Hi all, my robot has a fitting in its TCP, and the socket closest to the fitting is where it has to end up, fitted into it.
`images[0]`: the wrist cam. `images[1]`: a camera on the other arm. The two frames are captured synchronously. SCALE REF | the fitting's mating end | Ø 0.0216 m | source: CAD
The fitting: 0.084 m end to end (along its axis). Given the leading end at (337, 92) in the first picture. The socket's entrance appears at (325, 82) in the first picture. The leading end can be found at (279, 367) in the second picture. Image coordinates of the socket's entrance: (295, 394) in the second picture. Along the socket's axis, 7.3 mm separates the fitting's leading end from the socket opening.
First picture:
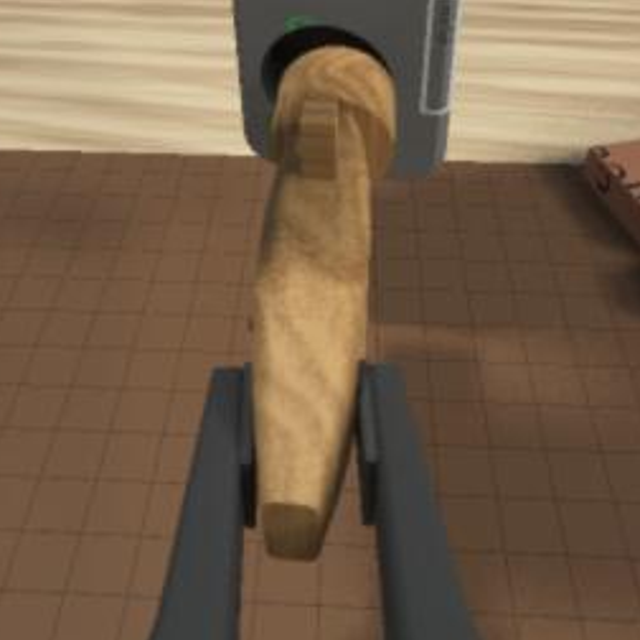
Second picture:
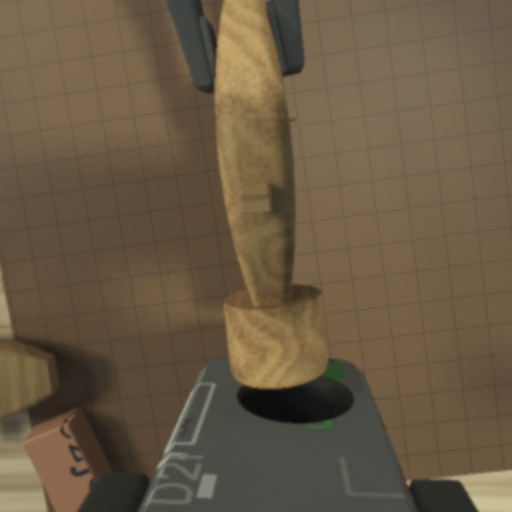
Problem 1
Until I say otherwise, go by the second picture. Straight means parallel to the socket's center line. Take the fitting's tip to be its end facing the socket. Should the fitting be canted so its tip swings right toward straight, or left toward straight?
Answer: Left
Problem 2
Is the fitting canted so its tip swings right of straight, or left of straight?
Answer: Right
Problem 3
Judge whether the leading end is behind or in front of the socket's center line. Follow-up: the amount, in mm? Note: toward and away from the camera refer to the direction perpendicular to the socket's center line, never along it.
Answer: 3.4 mm in front
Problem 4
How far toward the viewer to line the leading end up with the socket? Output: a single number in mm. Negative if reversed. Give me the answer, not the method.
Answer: -3.4
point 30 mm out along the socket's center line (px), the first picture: (295, 186)
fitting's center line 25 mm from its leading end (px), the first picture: (327, 183)
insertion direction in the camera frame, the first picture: [0.19, -0.64, 0.75]
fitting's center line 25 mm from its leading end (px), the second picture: (268, 255)
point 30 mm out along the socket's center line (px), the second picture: (295, 262)
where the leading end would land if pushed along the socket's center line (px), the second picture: (279, 401)
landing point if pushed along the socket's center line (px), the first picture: (343, 70)
